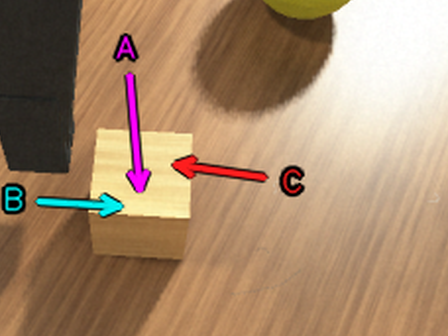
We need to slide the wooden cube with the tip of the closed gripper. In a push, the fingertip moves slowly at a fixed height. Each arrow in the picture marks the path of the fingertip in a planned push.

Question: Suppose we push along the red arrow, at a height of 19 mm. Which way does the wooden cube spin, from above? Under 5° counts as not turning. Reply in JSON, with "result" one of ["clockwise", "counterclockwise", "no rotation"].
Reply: {"result": "counterclockwise"}

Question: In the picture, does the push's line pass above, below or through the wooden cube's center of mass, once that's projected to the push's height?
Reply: Above it

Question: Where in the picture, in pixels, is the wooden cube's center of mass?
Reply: (141, 195)

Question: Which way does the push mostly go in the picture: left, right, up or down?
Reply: left
